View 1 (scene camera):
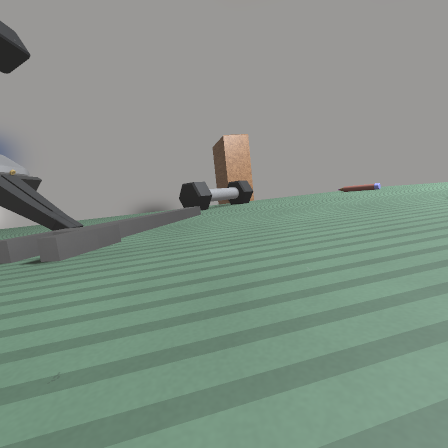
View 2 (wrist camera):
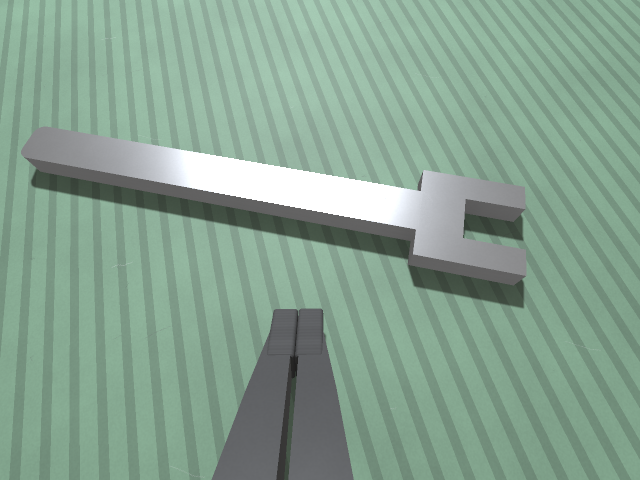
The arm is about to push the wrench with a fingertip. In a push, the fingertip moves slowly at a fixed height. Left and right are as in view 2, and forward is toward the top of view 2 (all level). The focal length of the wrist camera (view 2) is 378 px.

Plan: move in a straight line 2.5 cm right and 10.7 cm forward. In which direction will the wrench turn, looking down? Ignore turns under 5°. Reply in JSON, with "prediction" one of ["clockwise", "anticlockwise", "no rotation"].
{"prediction": "anticlockwise"}

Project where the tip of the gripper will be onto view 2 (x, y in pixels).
(354, 110)

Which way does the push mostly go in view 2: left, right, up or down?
up

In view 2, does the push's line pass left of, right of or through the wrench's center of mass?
Right of it
